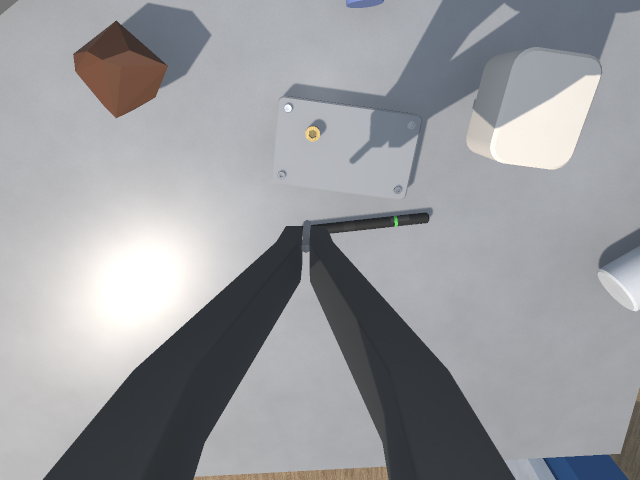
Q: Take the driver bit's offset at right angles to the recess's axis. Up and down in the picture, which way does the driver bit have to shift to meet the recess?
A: Up
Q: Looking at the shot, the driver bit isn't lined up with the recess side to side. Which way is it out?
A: Left
